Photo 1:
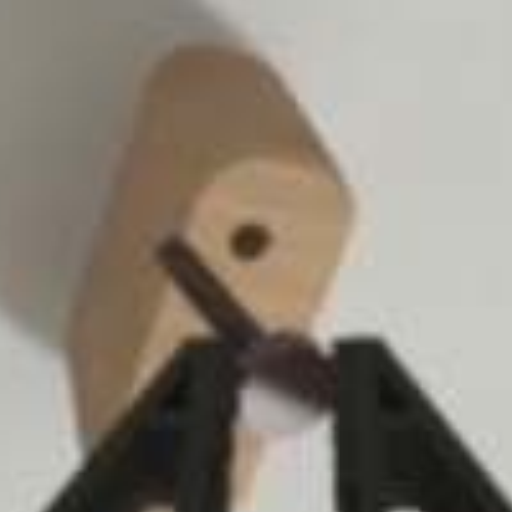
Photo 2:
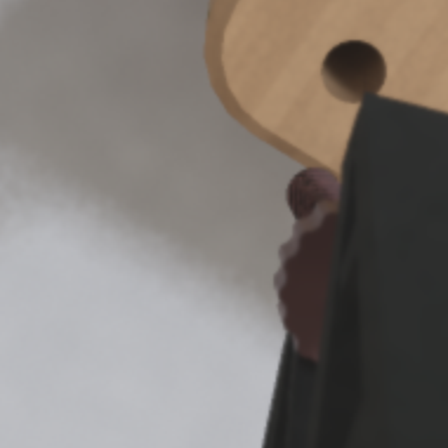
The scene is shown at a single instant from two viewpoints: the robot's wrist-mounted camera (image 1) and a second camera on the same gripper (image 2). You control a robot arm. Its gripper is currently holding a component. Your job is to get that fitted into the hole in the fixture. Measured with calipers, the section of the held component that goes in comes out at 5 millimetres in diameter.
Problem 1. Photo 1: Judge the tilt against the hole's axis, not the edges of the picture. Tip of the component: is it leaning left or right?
Left.

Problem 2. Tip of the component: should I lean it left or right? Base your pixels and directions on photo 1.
Right.

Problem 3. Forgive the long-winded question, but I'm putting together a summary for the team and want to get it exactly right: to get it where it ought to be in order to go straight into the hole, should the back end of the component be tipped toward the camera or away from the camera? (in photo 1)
Toward

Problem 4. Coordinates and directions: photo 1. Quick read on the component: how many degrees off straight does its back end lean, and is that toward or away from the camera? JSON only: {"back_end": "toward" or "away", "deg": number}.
{"back_end": "away", "deg": 4.7}

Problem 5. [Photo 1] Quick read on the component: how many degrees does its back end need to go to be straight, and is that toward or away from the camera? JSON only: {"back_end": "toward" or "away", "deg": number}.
{"back_end": "toward", "deg": 4.7}

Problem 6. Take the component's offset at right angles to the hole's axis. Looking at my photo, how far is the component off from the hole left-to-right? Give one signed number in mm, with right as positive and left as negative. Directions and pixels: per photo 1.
-10.0 mm

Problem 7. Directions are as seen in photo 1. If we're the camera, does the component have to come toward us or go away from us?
away from us

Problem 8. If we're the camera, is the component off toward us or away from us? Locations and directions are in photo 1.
toward us

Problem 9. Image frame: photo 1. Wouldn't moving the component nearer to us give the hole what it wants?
No
